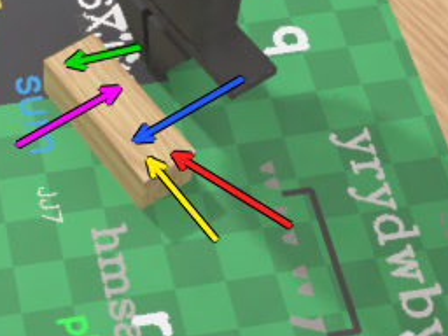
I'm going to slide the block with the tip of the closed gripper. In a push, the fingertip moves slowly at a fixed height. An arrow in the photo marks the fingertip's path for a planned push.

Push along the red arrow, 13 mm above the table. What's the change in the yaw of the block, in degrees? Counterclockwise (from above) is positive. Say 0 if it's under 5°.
0
